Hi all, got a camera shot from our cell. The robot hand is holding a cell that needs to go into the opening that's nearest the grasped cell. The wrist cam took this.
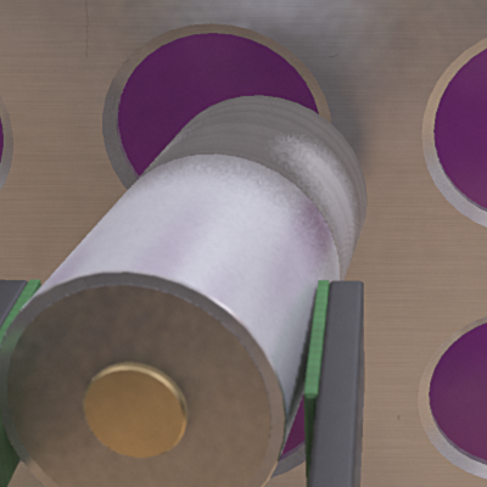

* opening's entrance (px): (217, 133)
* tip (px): (265, 193)
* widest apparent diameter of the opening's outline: 207 px
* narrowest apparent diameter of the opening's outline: 186 px
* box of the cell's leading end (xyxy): [164, 95, 366, 286]
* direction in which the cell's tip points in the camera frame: [0.11, -0.31, 0.94]
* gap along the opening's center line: 9 mm
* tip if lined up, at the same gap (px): (209, 155)
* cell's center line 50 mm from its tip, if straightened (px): (221, 380)
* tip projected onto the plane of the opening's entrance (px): (270, 169)
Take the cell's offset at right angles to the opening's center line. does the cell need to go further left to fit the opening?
yes
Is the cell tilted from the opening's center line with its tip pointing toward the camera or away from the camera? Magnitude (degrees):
away, 1.3°
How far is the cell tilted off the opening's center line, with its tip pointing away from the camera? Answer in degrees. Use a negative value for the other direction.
1.3
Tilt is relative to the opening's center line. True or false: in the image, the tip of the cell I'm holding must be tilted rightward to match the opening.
False
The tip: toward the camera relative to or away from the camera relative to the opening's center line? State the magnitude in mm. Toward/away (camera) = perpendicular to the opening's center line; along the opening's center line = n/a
away, 4 mm
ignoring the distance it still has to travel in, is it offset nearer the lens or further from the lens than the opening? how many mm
further from the lens, 4 mm
